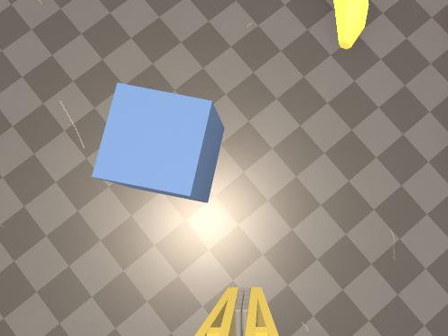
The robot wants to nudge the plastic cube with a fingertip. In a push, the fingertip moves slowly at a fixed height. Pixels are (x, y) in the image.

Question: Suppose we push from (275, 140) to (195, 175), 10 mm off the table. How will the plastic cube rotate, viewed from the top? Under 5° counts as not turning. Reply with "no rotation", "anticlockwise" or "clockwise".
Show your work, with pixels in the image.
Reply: In the image, it goes mostly left.
The center of mass is at (167, 149). Projected to the push's height, it's at (174, 155).
The push's line passes below the center of mass.
Pushing left, below the center of mass, turns it clockwise.
Answer: clockwise
